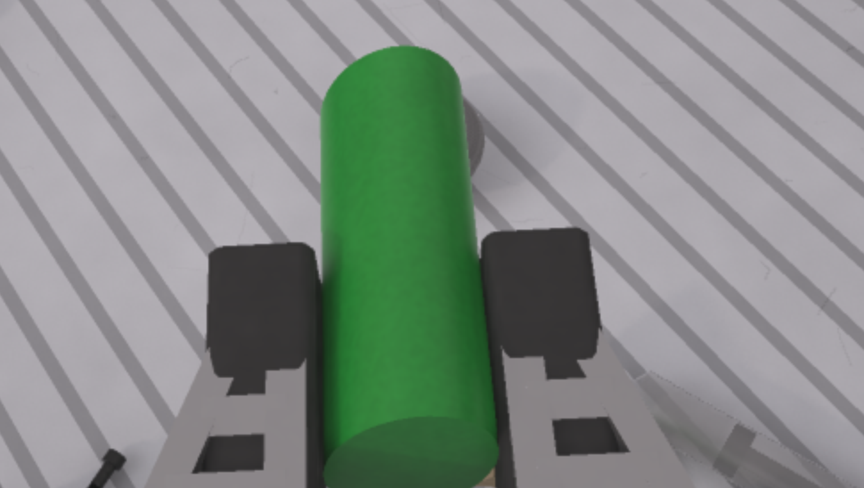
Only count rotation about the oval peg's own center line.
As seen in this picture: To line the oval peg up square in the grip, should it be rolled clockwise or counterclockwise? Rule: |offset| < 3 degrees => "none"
Counterclockwise
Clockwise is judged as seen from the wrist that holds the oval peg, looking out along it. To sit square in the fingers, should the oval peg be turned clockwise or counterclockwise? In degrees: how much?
17.0 degrees counterclockwise
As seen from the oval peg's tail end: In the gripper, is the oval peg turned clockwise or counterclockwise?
Clockwise
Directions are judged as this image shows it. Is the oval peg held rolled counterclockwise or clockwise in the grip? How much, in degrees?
17.0 degrees clockwise
